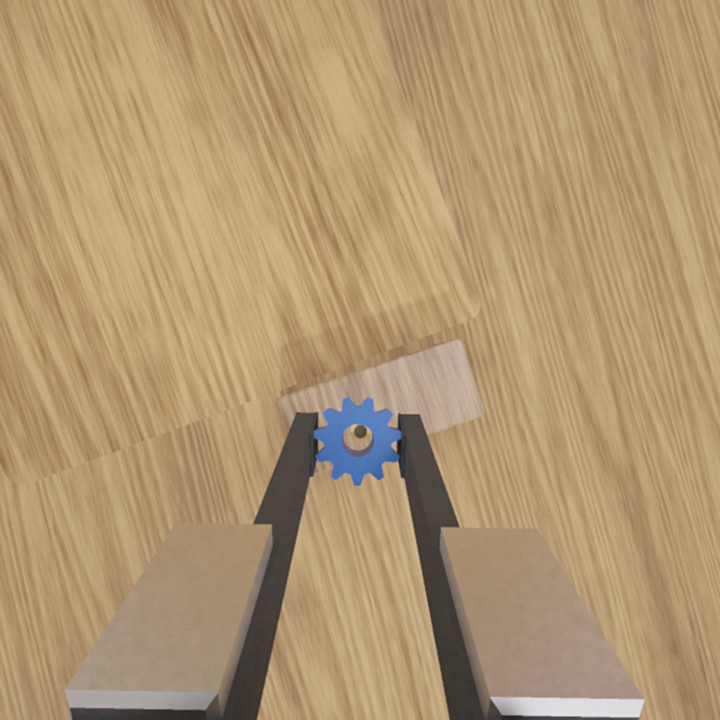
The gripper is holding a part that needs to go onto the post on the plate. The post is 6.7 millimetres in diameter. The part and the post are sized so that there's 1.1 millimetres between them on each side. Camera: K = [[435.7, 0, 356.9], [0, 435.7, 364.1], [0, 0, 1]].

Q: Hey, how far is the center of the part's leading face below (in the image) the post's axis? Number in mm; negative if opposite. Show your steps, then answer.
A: Leading end at (357, 435), post at (360, 431)
Gap along the axis ≈ 5.7 mm
Pushed straight on, it lands at (356, 433)
Its miss has a component of 1.9 px toward the bottom of the picture
Scale that way ≈ 3.13 px/mm
Offset = 1.9 / 3.13 = 0.6 mm
So: 0.6
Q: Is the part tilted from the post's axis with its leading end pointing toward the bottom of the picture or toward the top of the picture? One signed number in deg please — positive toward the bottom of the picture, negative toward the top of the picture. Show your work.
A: Leading end at (357, 435)
10 mm back along its center line: (357, 438)
If it were straight, that would be at (359, 440)
The difference has a component of 1.5 px toward the top of the picture
At about 3.53 px/mm, that's 1.5 / 3.53 = 0.4 mm
Its rear end leans asin(0.4 / 10) = 2° that way, so its leading end points toward the bottom of the picture
So: 2
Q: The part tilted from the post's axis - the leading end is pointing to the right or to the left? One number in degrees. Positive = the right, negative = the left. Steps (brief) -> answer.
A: Leading end at (357, 435)
10 mm back along its center line: (357, 438)
If it were straight, that would be at (359, 440)
The difference has a component of 2.1 px to the left
At about 3.5 px/mm, that's 2.1 / 3.5 = 0.6 mm
Its rear end leans asin(0.6 / 10) = 3° that way, so its leading end points to the right
So: 3
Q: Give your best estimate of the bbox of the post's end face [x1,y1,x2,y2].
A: [353, 424, 367, 438]
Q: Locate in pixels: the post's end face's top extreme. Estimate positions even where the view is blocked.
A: (360, 424)
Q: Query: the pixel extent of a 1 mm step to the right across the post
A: 3.1
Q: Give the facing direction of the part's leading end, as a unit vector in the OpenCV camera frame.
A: [0.00, 0.08, 1.00]
